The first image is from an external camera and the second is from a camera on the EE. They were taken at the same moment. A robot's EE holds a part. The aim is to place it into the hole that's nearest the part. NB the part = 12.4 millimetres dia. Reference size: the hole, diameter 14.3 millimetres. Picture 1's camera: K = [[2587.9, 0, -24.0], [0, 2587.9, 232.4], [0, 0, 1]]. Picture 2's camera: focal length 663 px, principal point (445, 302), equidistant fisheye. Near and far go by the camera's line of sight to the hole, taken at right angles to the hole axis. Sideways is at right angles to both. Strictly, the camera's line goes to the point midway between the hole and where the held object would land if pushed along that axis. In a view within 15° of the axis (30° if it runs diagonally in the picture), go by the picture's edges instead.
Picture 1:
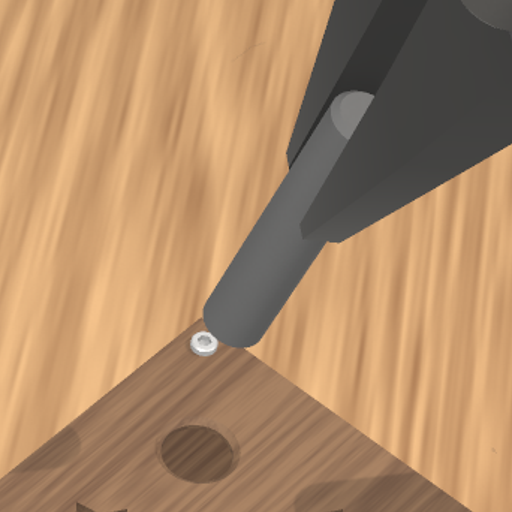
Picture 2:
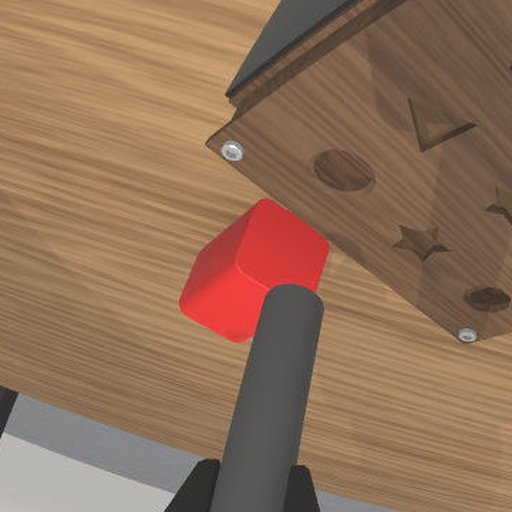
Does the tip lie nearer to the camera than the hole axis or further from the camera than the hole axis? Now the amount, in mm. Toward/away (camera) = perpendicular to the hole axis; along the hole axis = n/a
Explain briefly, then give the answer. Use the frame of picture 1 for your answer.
Picture 1: tip at (231, 323), hole at (197, 449)
Picture 2: tip at (294, 302), hole at (341, 175)
Let g be the gap along the axis, d the offset away from picture 1's camera, and s the offset to the right in picture 1
s ≈ 2.4 mm
In picture 1 it looks 24.3 mm out along the axis: 0.63 g + 0.78 d = 24.3
In picture 2 it looks -0.8 mm across the axis (right is positive): -1.0 d - 0.03 s = -0.8
Solving: g = 37.7 mm, d = 0.7 mm
Final answer: further, 0.7 mm
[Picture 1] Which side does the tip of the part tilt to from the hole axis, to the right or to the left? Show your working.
Tip at (231, 323)
30 mm back along its center line: (290, 232)
If it were straight, that would be at (250, 213)
The difference has a component of 43.3 px to the right
At about 5.63 px/mm, that's 43.3 / 5.63 = 7.7 mm
Its back end leans asin(7.7 / 30) = 15° that way, so its tip points to the left
Final answer: left
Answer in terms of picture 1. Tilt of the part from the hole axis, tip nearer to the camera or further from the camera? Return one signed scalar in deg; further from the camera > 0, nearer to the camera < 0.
4
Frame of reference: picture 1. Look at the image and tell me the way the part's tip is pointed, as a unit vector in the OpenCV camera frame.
[-0.28, 0.57, 0.77]
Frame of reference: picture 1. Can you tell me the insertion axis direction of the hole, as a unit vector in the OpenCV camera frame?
[-0.04, 0.68, 0.73]
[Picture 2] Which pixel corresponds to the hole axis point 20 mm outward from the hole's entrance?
(318, 240)
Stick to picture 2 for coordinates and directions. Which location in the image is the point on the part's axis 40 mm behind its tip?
(257, 472)
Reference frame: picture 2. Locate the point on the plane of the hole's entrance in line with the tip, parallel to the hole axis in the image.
(339, 167)
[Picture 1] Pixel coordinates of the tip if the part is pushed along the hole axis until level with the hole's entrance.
(210, 448)
